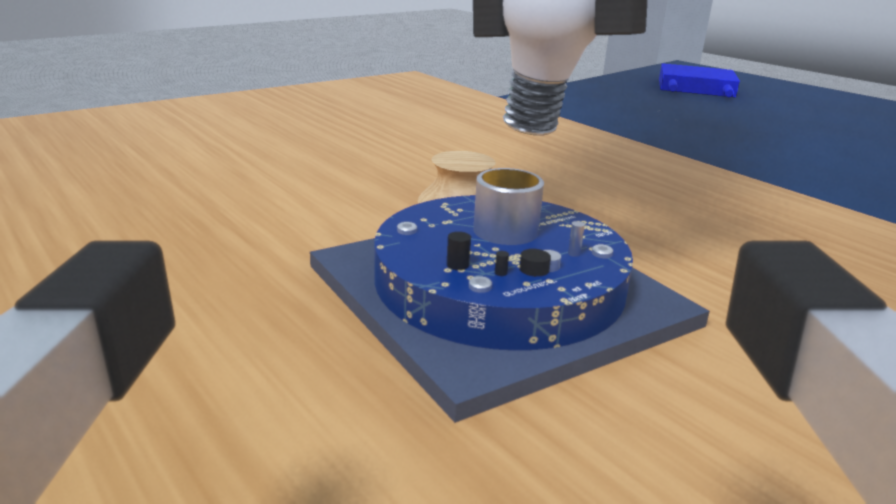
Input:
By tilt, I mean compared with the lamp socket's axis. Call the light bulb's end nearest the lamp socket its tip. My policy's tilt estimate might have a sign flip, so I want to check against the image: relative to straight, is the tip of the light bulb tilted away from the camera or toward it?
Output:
The tip is tilted away from the camera.
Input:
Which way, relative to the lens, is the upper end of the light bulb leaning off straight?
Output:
Toward the lens
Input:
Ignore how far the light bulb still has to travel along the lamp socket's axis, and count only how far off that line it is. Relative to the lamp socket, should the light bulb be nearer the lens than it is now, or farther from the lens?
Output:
Farther
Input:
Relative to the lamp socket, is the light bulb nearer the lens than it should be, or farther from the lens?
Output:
Nearer
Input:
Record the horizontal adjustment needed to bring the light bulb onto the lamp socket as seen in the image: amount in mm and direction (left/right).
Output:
3.6 mm left
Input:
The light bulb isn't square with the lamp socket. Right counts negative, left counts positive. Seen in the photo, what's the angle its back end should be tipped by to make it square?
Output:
6°
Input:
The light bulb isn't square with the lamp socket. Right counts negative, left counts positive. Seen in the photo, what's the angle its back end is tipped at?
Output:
-6°
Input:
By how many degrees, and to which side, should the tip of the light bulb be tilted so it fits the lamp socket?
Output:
6° to the right
